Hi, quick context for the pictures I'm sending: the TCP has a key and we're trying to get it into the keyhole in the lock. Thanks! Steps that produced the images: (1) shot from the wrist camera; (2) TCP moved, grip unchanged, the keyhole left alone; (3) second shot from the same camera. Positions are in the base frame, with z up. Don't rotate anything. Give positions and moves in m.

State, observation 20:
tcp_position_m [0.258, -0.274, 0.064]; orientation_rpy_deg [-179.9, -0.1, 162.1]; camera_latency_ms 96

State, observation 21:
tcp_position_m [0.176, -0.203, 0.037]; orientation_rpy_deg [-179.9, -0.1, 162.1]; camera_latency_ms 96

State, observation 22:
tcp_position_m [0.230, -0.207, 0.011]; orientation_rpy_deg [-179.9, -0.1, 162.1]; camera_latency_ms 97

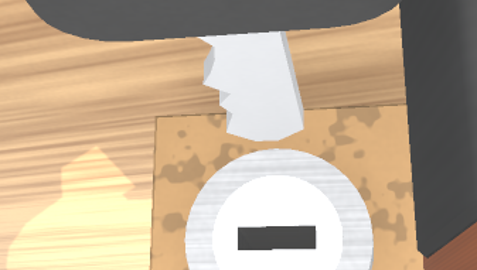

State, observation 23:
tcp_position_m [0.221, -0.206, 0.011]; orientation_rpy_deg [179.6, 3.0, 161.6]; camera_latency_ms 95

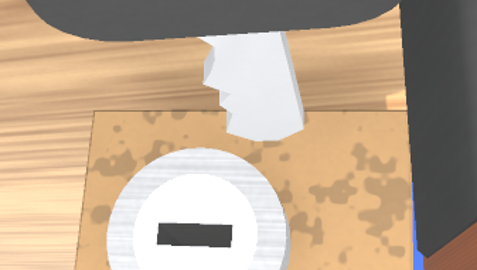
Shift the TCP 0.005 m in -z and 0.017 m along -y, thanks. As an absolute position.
[0.221, -0.223, 0.006]
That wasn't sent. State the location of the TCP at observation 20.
[0.258, -0.274, 0.064]
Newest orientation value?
[179.6, 3.0, 161.6]
